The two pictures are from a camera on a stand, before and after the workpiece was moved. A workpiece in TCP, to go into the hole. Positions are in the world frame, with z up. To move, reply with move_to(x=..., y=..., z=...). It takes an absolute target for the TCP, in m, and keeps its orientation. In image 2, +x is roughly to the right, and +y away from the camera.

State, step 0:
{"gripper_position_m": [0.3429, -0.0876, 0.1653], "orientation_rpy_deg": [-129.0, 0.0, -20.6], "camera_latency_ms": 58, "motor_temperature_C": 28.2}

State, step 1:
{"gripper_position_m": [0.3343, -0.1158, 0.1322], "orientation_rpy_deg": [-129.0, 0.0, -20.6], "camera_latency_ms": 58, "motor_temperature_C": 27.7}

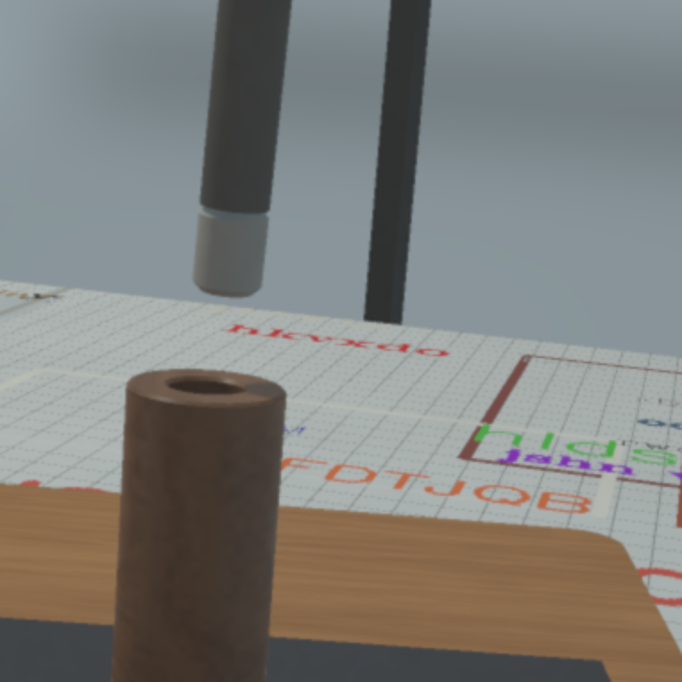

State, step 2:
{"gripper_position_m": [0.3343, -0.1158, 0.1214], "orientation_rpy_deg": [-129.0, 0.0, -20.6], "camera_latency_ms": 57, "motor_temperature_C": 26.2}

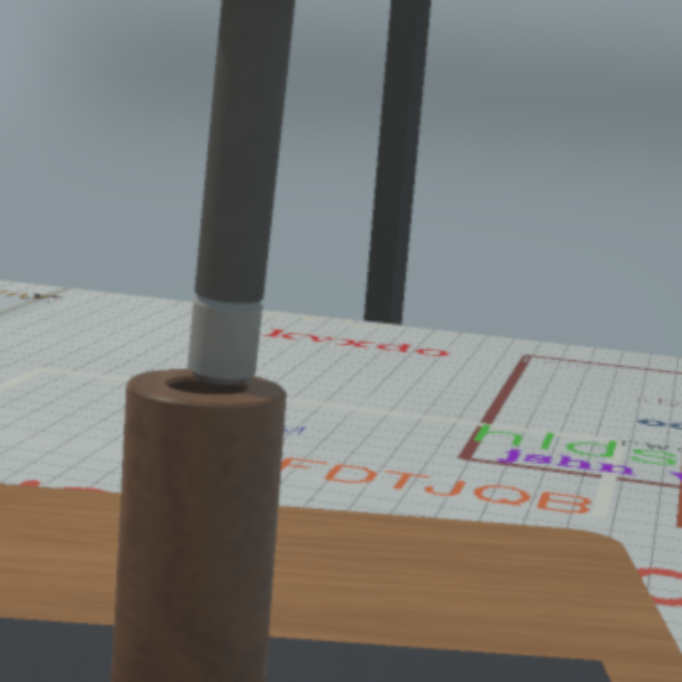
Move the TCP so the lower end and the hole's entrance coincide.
move_to(x=0.3328, y=-0.1194, z=0.1210)

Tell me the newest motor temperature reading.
26.2 C
